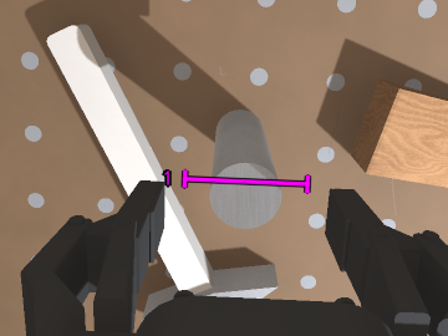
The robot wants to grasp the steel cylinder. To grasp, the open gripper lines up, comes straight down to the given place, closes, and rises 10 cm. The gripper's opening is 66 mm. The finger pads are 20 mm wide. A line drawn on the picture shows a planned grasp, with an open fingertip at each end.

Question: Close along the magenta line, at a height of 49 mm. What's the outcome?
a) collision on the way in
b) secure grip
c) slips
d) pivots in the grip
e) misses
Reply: b
